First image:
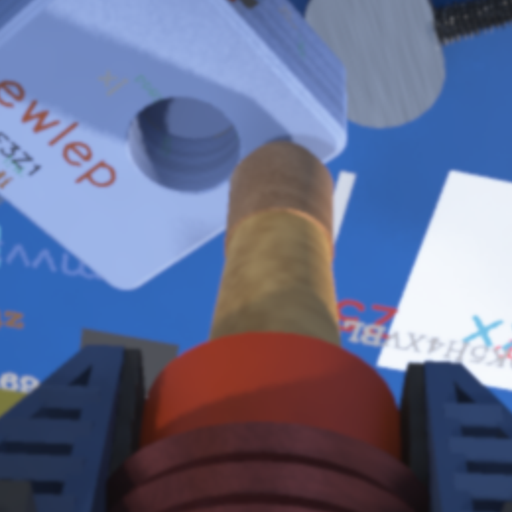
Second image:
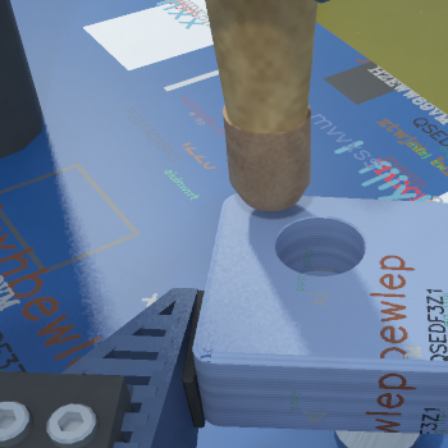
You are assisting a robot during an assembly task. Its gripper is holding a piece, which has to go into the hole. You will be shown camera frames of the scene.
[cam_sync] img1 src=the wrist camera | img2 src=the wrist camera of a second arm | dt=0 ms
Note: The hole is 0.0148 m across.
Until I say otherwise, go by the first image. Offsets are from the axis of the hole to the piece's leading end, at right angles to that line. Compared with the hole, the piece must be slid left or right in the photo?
Left
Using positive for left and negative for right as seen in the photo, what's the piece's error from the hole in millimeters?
-13.0 mm
